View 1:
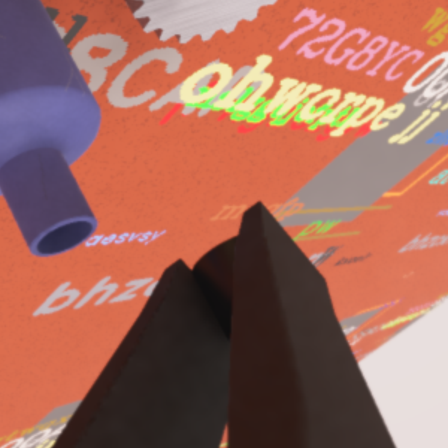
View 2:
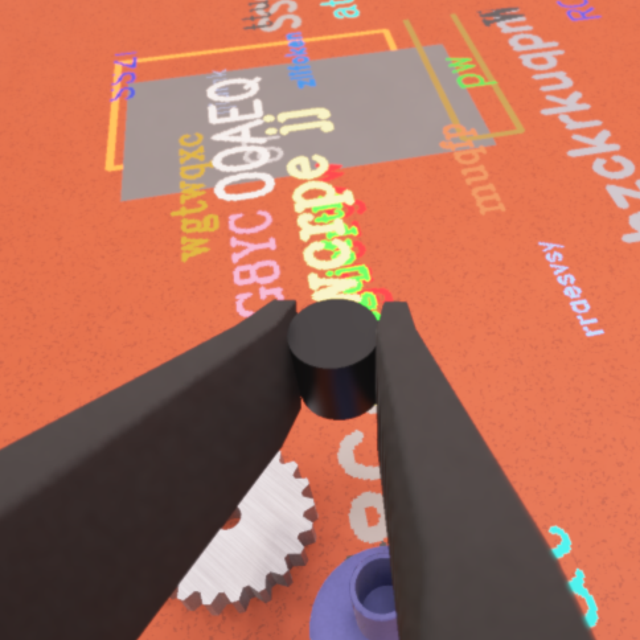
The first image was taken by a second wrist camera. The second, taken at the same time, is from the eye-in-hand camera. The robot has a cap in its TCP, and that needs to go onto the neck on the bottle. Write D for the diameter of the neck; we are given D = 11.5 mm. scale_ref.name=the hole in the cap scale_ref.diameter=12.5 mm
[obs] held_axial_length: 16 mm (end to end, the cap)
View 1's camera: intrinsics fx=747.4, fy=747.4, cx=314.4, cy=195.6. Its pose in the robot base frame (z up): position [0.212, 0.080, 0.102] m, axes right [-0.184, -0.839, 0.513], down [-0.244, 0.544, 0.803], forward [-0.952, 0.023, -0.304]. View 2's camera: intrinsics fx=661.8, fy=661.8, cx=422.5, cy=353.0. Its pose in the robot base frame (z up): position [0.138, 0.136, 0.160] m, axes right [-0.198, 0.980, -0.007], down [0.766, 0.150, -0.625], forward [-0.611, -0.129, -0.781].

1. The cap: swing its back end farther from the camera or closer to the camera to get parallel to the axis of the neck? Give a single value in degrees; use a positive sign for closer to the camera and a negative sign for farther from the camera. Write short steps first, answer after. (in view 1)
If it were straight, the cap would be seen about 73° from end-on
It's seen about 73° from end-on
Its back end leans 73 - 73 = 0°
Answer: 0
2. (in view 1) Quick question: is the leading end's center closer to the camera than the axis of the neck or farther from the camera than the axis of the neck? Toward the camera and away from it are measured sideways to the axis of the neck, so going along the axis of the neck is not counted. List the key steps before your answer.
View 1: leading end at [226, 253], neck at [65, 237]
View 2: leading end at [342, 386], neck at [383, 585]
Let g be the gap along the axis, d the offset away from view 1's camera, and s the offset to the right in view 1
s ≈ 23.8 mm
In view 1 it looks 16.6 mm out along the axis: 0.91 g + 0.41 d - 0.04 s = 16.6
In view 2 it looks 37.2 mm out along the axis: 0.34 g + 0.76 d + 0.56 s = 37.2
Solving: g = 6.4 mm, d = 28.5 mm
Answer: Farther
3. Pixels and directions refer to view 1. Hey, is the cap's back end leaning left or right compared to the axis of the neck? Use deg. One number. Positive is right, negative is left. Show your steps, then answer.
Leading end at [226, 253]
10 mm back along its center line: [250, 294]
If it were straight, that would be at [250, 294]
The difference has a component of 0.5 px left
At about 5.07 px/mm, that's 0.5 / 5.07 = 0.1 mm
Its back end leans asin(0.1 / 10) = 1° that way, so its leading end points right
Answer: -1
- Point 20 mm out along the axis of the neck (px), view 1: [118, 343]
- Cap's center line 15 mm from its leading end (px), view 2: [334, 336]
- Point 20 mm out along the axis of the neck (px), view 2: [375, 536]
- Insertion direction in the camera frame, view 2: [0.01, 0.62, 0.78]
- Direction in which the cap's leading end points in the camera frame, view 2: [0.00, 0.63, 0.78]
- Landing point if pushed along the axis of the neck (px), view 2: [345, 405]
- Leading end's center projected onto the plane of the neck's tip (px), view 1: [211, 226]
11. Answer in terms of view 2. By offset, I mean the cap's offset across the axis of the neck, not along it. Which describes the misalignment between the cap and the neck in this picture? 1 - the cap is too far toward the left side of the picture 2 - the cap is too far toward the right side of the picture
1
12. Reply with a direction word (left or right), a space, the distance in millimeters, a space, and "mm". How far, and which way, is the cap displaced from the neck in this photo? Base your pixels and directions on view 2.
left 1.4 mm
